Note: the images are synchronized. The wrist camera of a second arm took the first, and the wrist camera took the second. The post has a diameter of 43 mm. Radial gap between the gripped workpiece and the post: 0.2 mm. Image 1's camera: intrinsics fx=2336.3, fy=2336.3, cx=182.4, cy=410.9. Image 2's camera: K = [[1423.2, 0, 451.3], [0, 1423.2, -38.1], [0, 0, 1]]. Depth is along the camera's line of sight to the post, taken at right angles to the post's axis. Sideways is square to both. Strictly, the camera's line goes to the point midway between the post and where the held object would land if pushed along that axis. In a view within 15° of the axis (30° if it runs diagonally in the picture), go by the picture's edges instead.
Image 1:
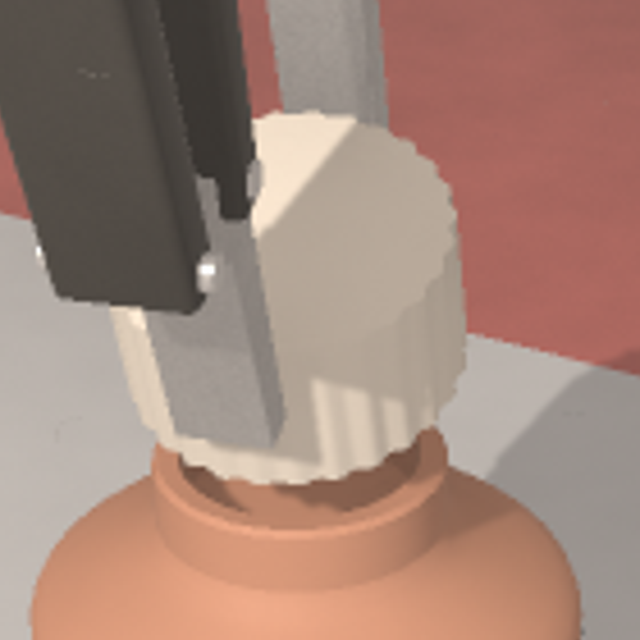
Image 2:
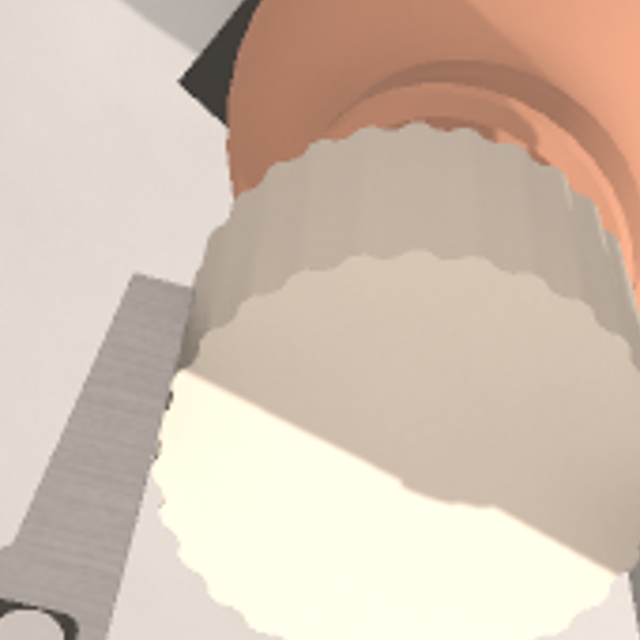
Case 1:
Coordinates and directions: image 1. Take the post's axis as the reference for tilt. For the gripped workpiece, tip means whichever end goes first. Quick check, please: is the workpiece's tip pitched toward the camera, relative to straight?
No

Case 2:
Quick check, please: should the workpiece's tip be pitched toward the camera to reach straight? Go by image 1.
Yes

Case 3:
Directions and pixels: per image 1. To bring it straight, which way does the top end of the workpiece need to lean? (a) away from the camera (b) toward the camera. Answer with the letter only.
a

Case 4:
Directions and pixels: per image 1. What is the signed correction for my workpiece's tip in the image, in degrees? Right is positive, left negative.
-5°

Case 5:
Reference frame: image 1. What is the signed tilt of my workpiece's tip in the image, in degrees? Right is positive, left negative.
5°
